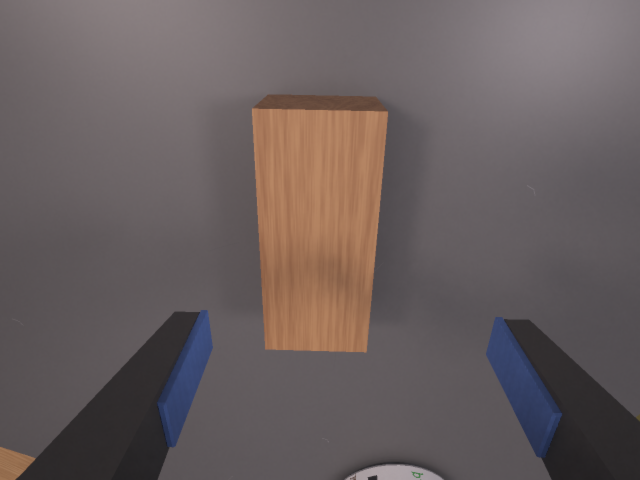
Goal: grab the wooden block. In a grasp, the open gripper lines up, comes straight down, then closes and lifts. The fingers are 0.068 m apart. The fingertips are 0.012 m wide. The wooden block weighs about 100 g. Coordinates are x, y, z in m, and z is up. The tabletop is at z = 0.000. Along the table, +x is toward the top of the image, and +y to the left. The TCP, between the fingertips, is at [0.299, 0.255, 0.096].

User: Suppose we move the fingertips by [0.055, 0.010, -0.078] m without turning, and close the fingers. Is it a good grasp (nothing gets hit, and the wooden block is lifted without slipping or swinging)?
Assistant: No

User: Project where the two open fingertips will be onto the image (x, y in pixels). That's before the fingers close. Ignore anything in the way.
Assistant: [222, 66] and [412, 69]

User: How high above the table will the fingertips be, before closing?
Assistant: 0.018 m

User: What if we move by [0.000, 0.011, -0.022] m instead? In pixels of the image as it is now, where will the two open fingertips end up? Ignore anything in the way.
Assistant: [195, 279] and [426, 284]

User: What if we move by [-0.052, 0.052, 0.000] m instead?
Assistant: [61, 462] and [284, 468]

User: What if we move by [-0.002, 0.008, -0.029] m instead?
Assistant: [212, 273] and [430, 278]
